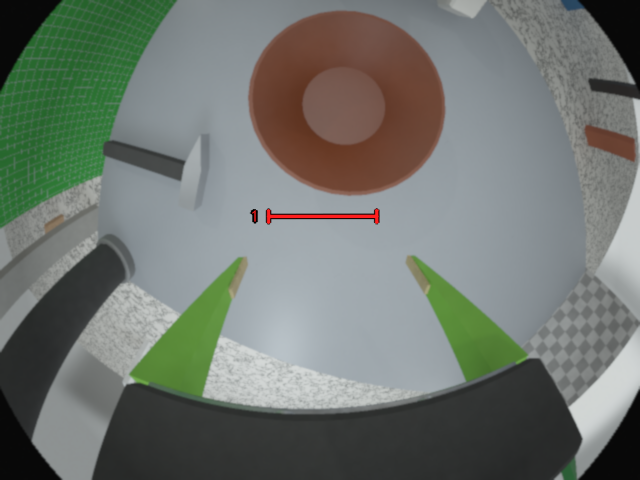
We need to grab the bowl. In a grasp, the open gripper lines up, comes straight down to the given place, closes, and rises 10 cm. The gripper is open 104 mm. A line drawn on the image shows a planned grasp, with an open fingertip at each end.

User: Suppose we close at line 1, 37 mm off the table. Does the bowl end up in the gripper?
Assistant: No
